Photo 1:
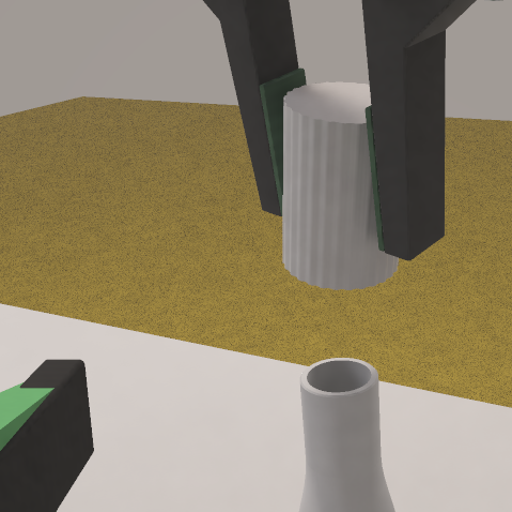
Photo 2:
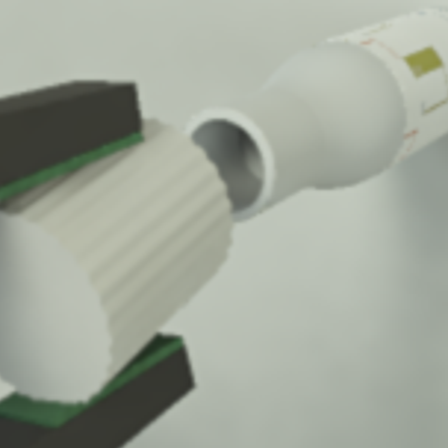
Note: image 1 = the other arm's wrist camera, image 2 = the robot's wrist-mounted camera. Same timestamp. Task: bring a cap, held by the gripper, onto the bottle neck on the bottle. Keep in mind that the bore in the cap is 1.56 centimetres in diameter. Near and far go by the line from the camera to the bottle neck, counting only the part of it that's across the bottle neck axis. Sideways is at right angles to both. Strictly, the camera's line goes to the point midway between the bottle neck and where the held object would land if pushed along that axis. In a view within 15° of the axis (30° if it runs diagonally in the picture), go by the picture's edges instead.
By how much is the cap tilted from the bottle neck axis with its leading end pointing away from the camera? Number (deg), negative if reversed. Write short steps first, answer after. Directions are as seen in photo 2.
Leading end at (157, 203)
20 mm back along its center line: (72, 273)
If it were straight, that would be at (72, 243)
The difference has a component of 13.2 px away from the camera
At about 7.04 px/mm, that's 13.2 / 7.04 = 1.9 mm
Its back end leans asin(1.9 / 20) = 5° that way, so its leading end points toward the camera
Answer: -5
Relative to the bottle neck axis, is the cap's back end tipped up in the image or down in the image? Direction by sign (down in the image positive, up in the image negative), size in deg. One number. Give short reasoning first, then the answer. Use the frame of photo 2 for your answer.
Leading end at (157, 203)
20 mm back along its center line: (72, 273)
If it were straight, that would be at (72, 243)
The difference has a component of 26.9 px down in the image
At about 9.88 px/mm, that's 26.9 / 9.88 = 2.7 mm
Its back end leans asin(2.7 / 20) = 8° that way, so its leading end points up in the image
Answer: 8
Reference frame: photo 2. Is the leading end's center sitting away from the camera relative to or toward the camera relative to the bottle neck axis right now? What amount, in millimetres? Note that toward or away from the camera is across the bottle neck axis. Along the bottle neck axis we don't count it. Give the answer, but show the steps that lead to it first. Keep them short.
Photo 2: leading end at (157, 203), bottle neck at (224, 166)
Photo 1: leading end at (340, 260), bottle neck at (339, 375)
Let g be the gap along the axis, d the offset away from photo 2's camera, and s the offset downward in photo 2
s ≈ 0.6 mm
In photo 2 it looks 9.5 mm out along the axis: 0.49 g + 0.87 d = 9.5
In photo 1 it looks 20.8 mm out along the axis: 0.87 g - 0.45 d - 0.2 s = 20.8
Solving: g = 23.0 mm, d = -2.0 mm
Answer: 2.0 mm toward
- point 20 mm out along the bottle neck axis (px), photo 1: (333, 279)
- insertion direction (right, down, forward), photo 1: [0.03, 0.92, 0.40]
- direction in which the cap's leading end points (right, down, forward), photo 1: [-0.06, 0.85, 0.52]
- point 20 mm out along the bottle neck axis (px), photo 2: (154, 198)
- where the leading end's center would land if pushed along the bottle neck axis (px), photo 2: (238, 164)
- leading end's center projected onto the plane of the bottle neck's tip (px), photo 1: (346, 371)
